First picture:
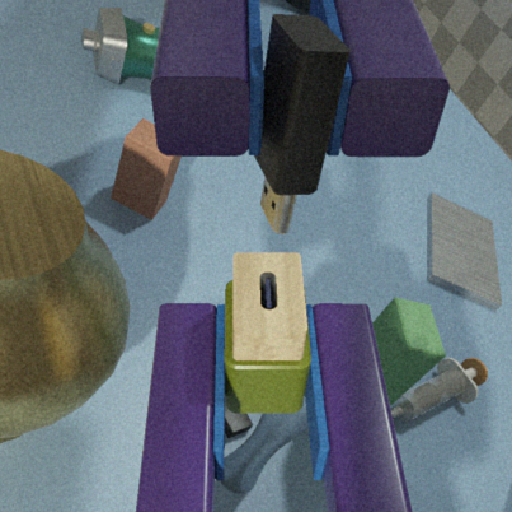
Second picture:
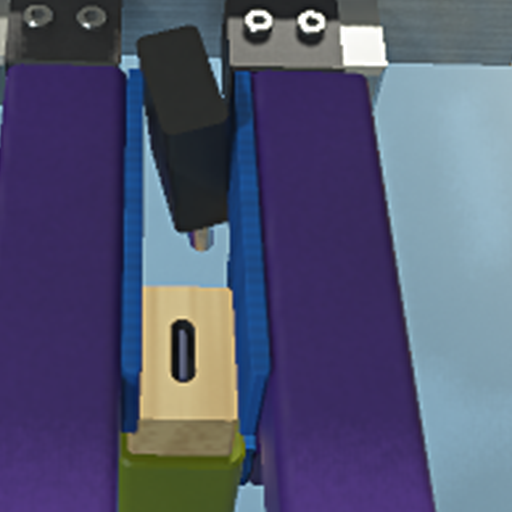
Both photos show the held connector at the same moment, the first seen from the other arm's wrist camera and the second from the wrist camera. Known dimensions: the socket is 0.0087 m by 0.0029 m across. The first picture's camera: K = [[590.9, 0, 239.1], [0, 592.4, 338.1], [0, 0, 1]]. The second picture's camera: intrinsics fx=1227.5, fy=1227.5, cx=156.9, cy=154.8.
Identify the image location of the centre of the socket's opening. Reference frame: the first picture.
(268, 290)
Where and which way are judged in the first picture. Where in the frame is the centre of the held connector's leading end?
(274, 218)
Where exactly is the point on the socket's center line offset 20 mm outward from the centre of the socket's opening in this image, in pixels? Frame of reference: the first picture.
(275, 197)
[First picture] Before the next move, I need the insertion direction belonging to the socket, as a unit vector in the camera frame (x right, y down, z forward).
[-0.01, 0.60, 0.80]
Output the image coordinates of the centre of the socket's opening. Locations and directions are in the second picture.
(182, 350)
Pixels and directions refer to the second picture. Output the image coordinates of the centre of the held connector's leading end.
(194, 219)
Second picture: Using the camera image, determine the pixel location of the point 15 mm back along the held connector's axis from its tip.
(186, 138)
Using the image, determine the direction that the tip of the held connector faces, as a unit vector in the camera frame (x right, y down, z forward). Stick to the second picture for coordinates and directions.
[0.08, 0.55, 0.83]
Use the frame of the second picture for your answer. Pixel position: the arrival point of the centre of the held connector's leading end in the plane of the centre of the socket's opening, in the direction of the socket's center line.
(184, 323)
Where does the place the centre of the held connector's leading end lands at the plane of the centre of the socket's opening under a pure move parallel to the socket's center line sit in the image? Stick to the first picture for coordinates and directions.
(267, 306)
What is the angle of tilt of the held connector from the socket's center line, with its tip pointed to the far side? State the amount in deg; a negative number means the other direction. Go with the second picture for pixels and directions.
9
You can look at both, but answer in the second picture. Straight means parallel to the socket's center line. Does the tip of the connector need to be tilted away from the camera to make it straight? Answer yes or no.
no
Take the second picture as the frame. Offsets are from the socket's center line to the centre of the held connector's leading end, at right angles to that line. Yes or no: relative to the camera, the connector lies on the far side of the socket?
Yes
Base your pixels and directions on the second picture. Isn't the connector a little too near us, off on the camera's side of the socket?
No
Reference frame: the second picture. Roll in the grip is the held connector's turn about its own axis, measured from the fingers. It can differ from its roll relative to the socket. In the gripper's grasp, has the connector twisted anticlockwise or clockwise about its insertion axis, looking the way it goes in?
Anticlockwise
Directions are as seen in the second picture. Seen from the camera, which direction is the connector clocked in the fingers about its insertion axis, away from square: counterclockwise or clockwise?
counterclockwise
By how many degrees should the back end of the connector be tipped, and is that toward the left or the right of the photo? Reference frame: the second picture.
6°, toward the right.
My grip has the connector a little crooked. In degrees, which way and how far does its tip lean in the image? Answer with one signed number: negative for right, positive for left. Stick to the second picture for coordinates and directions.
-6°
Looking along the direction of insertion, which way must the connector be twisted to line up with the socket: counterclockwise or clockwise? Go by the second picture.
clockwise
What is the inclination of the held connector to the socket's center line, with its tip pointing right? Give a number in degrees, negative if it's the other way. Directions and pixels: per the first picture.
-6
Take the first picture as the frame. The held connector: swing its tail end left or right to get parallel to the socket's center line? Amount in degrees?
6° left
